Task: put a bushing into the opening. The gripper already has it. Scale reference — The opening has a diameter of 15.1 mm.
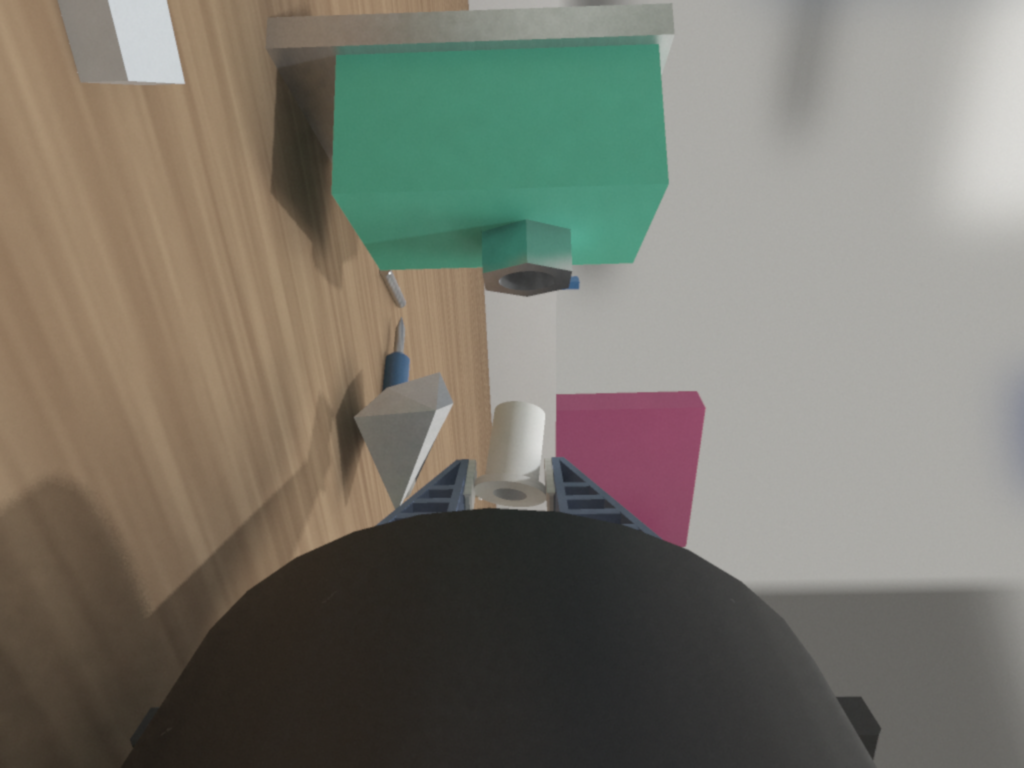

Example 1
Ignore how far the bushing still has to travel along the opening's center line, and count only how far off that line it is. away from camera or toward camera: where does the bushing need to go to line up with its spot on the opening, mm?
toward camera, 3.6 mm
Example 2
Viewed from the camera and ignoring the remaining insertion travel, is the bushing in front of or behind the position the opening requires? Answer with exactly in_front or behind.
behind
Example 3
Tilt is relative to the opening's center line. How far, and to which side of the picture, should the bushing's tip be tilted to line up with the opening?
7° to the left
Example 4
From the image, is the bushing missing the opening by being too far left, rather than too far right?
Yes
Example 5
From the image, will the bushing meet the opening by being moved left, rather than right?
No
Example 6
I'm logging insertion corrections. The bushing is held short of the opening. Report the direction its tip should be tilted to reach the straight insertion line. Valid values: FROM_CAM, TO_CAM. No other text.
TO_CAM
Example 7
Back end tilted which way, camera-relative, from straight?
Toward the camera.
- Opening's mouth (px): (527, 281)
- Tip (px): (519, 413)
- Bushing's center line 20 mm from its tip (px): (511, 485)
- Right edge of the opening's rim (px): (555, 280)
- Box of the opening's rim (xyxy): [499, 271, 555, 290]
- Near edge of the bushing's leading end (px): (520, 401)
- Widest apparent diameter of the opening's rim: 56 px
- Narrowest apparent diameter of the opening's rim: 19 px
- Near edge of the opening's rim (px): (527, 271)
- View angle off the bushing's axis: 63°
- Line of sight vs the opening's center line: 70°
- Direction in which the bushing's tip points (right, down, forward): [0.11, -0.86, 0.49]
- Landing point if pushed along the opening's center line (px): (516, 285)
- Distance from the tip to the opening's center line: 4.6 mm
